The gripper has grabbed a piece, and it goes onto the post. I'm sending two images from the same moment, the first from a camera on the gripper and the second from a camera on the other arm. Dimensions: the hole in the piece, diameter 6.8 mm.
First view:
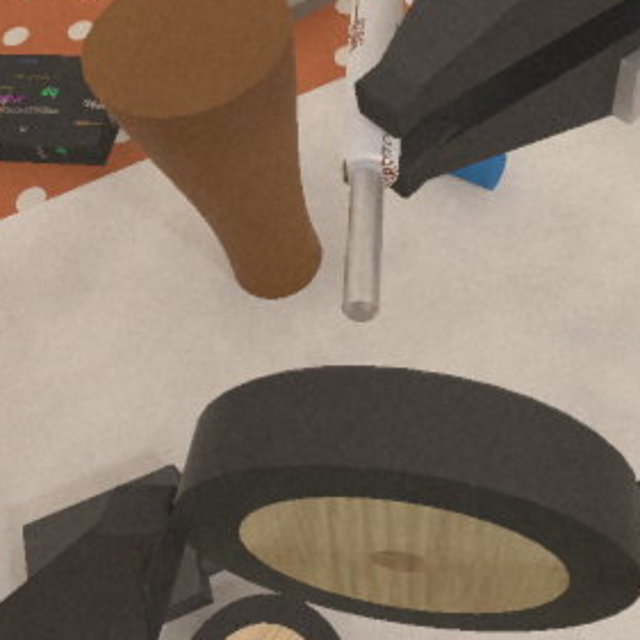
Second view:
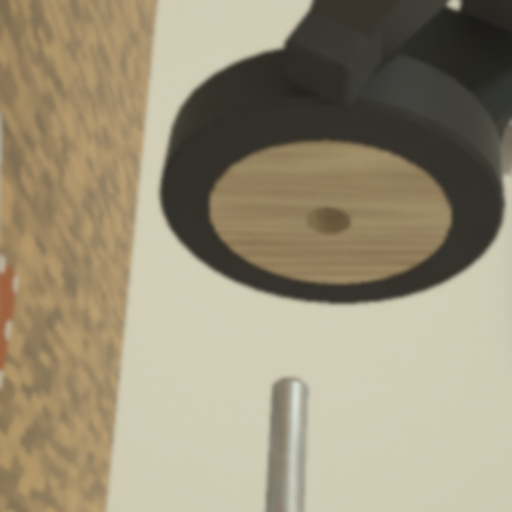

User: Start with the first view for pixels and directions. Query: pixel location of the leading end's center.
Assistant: (411, 468)
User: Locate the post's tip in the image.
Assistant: (360, 315)
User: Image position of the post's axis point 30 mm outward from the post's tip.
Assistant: (347, 549)
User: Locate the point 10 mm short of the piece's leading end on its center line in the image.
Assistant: (400, 559)
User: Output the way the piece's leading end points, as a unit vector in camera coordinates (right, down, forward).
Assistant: [0.14, -0.72, 0.68]
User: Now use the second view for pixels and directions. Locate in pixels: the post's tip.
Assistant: (290, 381)
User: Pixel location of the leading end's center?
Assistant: (328, 221)
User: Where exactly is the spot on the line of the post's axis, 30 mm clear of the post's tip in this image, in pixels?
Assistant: (298, 202)
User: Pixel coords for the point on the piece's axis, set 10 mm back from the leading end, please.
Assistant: (331, 168)
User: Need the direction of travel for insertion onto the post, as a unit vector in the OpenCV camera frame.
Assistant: [-0.06, 0.88, -0.48]
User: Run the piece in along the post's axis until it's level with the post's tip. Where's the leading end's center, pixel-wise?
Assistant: (324, 364)
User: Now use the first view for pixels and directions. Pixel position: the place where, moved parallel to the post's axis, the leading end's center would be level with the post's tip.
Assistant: (412, 297)
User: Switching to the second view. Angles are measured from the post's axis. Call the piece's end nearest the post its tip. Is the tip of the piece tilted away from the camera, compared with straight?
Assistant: No
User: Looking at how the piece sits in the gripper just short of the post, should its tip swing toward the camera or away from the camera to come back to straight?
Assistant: Its tip should swing 5.6° away from the camera.
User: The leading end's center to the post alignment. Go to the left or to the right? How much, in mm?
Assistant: 4.7 mm left
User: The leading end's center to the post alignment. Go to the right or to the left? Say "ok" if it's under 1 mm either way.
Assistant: left
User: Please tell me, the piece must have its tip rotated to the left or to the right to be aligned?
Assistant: To the right.
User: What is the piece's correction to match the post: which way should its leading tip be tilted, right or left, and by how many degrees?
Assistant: Right, 2.1 degrees
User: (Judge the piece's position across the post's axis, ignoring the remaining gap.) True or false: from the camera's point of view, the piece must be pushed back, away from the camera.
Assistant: True
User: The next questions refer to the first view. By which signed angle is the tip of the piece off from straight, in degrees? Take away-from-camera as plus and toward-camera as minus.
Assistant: +1.5°
